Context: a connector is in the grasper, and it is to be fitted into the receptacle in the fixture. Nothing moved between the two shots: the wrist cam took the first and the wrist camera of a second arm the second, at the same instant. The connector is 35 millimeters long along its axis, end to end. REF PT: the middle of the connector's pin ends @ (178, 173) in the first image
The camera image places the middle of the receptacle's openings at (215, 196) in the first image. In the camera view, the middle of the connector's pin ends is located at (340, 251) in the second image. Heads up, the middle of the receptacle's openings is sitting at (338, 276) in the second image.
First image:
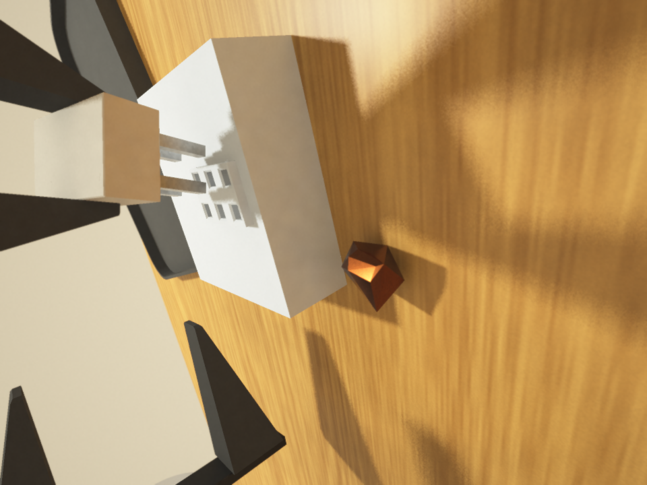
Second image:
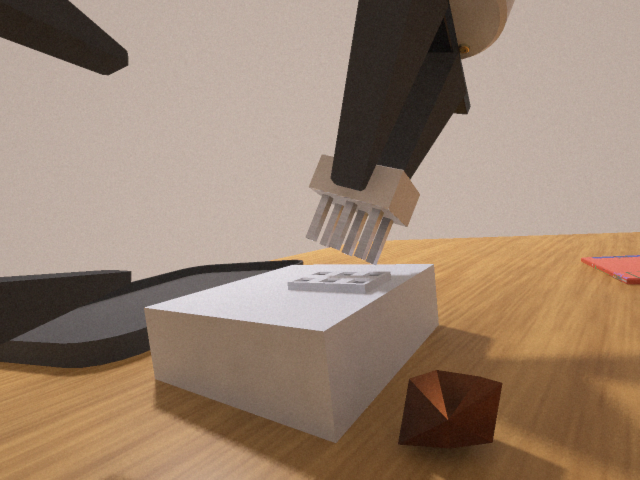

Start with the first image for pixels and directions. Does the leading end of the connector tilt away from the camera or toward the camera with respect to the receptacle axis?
away

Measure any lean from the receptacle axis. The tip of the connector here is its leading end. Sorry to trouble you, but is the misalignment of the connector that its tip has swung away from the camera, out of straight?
Yes

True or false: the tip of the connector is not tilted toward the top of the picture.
True

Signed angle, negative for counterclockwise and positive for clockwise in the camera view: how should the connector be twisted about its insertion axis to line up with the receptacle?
2°

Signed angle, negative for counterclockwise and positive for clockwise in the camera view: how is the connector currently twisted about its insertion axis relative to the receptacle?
-2°

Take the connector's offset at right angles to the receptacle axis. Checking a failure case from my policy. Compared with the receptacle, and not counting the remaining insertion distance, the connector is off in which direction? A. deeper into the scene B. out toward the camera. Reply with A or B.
A
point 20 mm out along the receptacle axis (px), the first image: (159, 213)
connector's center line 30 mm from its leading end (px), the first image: (85, 157)
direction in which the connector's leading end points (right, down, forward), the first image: [0.52, -0.01, 0.85]
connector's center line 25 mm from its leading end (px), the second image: (362, 195)
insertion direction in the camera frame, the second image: [0.11, 0.99, 0.09]
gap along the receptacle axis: 8 mm
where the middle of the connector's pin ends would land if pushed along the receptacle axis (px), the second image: (342, 271)
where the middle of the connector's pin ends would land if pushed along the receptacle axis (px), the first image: (201, 168)
